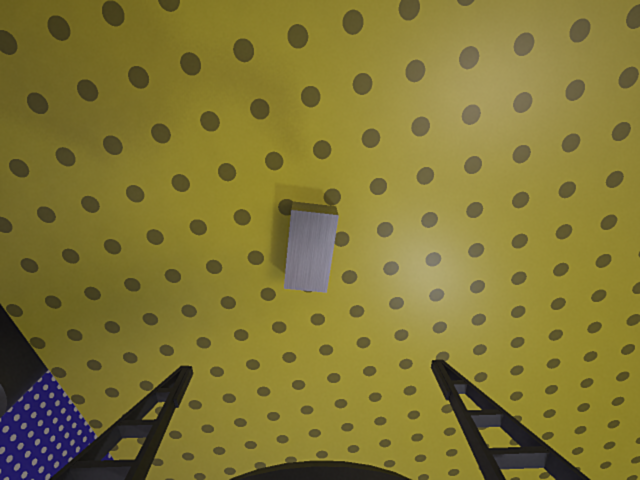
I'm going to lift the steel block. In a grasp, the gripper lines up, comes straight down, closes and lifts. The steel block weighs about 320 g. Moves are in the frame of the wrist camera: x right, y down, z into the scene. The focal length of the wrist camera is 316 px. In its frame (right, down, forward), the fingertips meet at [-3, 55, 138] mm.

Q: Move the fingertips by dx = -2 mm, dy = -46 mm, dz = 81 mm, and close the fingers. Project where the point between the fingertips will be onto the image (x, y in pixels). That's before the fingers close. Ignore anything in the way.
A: [312, 253]

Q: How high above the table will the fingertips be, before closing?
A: 24 mm

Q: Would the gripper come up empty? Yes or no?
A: Yes

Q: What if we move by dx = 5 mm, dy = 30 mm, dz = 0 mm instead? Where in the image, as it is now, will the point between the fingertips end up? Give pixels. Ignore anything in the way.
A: [323, 433]
